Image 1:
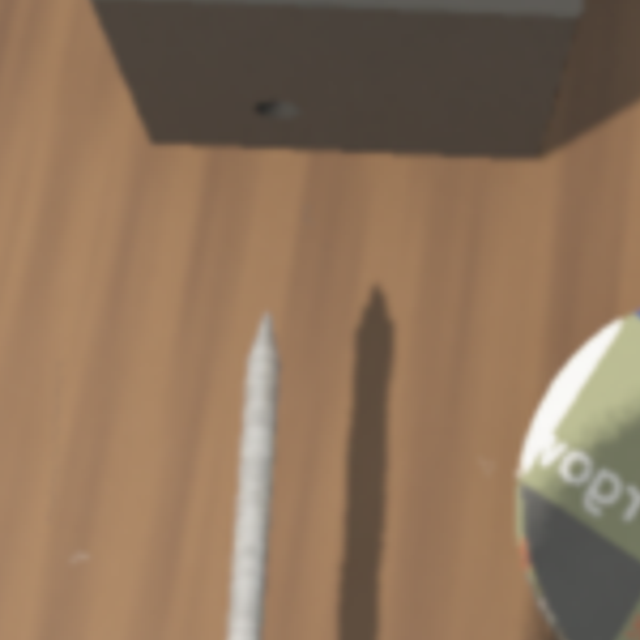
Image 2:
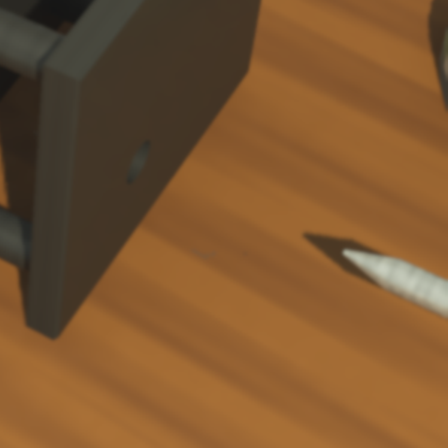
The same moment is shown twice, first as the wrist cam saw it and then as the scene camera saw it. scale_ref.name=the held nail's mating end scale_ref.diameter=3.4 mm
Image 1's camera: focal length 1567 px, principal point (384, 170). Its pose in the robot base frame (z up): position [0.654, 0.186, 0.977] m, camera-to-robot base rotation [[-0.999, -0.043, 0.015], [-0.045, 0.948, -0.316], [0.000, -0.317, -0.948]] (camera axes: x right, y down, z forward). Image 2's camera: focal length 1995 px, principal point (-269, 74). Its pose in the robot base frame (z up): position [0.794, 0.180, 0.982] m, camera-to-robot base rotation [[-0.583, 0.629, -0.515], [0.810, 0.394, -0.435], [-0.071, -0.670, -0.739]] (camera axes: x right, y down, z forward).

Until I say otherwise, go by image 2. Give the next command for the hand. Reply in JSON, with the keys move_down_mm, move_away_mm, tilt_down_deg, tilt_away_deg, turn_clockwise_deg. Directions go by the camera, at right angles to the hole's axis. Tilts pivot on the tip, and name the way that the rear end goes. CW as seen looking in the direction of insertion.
{"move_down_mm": 0.4, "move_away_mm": -0.3, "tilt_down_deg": 0, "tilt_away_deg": 0, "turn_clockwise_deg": 0}
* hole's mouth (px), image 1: (277, 109)
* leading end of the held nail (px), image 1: (267, 314)
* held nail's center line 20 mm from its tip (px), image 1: (253, 512)
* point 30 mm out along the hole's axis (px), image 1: (257, 387)
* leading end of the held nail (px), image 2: (344, 251)
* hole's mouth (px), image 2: (138, 162)
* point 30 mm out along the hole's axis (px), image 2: (415, 289)
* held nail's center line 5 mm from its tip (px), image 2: (392, 274)
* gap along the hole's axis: 22.4 mm
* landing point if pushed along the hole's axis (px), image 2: (141, 158)
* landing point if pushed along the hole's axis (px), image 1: (282, 109)
